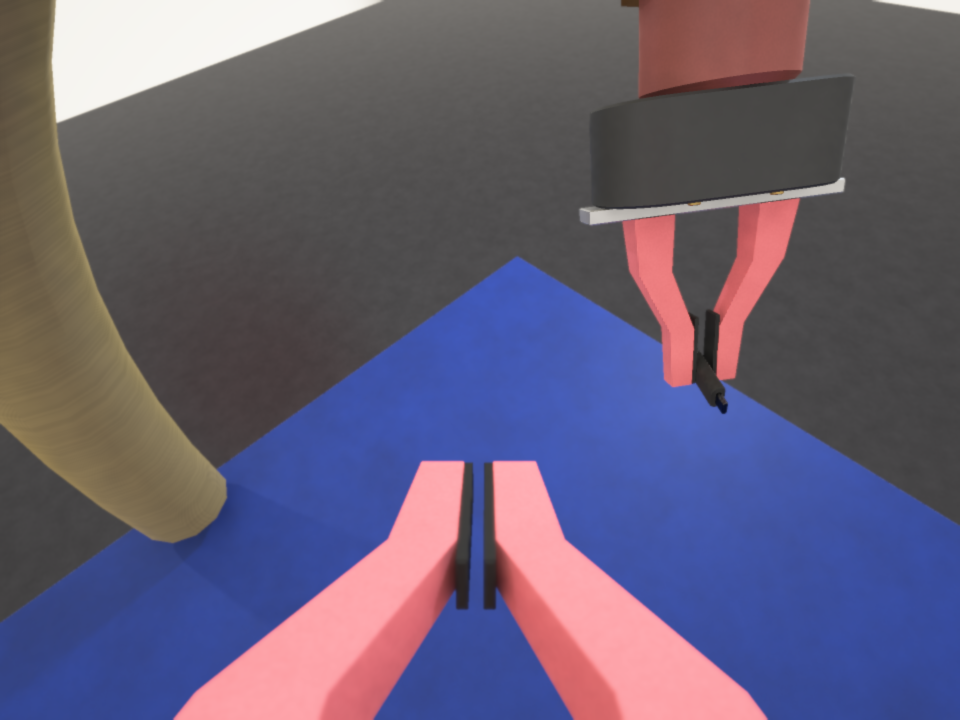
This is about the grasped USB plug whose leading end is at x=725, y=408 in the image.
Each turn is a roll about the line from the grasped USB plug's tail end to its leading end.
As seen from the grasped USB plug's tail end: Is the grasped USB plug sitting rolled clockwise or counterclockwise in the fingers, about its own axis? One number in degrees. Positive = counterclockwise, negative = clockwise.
-10

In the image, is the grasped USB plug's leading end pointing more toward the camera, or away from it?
Toward

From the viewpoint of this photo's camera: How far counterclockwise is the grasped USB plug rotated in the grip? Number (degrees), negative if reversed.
10
